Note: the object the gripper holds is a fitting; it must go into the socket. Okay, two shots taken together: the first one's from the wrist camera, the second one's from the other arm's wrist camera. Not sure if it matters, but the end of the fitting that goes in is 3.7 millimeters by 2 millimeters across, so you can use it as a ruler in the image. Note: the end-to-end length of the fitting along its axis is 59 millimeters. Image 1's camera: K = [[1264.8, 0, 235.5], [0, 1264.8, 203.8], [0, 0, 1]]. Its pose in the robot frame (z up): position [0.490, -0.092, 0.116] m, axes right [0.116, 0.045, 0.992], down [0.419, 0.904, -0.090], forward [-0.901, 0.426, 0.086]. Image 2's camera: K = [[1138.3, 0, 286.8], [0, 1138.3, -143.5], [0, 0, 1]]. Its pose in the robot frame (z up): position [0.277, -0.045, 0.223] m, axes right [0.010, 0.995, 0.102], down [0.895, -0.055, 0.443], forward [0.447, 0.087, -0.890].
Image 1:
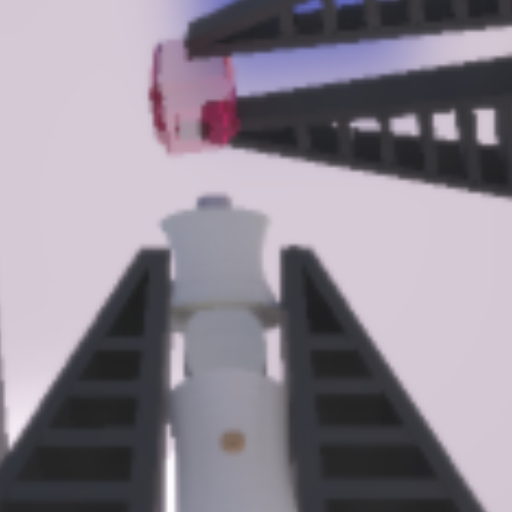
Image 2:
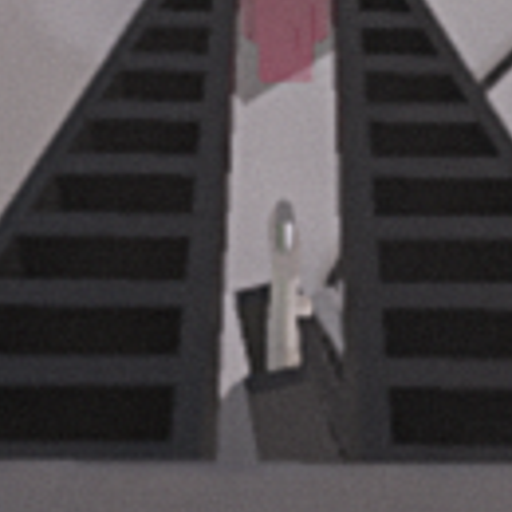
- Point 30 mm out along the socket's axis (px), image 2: [283, 247]
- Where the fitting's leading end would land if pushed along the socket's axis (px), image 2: [286, 73]
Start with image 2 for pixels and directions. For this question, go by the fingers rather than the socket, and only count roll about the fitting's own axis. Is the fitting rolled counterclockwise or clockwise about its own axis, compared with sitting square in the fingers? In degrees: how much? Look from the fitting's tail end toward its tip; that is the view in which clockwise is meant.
Can't tell exactly from this view: somewhere between 17° clockwise and 16° counterclockwise. A closer look or another angle would help.
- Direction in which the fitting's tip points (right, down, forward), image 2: [0.01, -0.86, -0.51]
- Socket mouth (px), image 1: [193, 130]
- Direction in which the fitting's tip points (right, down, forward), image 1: [-0.04, -0.41, 0.91]
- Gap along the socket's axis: 21 mm
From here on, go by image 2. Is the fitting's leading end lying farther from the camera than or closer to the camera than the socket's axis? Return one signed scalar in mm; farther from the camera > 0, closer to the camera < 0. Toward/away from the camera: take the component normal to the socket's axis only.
-2
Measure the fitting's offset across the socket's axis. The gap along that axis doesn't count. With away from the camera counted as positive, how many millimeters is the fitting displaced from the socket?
-2 mm
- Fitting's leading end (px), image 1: [214, 203]
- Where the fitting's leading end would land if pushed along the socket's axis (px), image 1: [212, 129]
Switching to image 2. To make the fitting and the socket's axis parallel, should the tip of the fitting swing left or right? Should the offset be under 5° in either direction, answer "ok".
ok
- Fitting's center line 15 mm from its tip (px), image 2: [283, 298]
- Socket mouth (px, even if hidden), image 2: [284, 58]
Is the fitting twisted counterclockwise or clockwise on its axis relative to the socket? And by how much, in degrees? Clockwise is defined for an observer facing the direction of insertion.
Hard to tell from this view: somewhere between 31° clockwise and 3° counterclockwise. A closer look or another angle would help.
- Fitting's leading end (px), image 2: [285, 211]
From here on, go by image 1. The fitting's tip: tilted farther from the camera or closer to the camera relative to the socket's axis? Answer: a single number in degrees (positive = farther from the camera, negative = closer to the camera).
1
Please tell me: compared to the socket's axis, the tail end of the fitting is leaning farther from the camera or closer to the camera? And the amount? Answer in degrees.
1° closer
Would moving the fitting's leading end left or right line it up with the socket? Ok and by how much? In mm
2 mm left
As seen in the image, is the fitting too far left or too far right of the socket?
Too far right
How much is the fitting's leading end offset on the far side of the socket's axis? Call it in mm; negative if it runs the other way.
0
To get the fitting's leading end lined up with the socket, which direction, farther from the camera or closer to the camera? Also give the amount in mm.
0 mm
